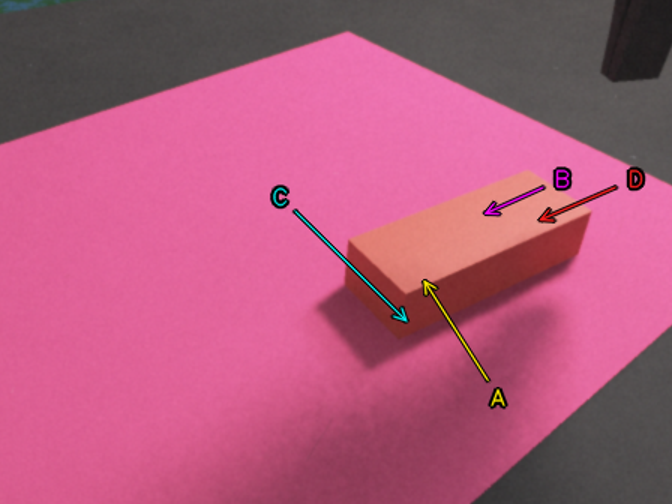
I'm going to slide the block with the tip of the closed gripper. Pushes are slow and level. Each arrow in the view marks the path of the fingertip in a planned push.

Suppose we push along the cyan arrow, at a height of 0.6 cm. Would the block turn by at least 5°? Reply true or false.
true
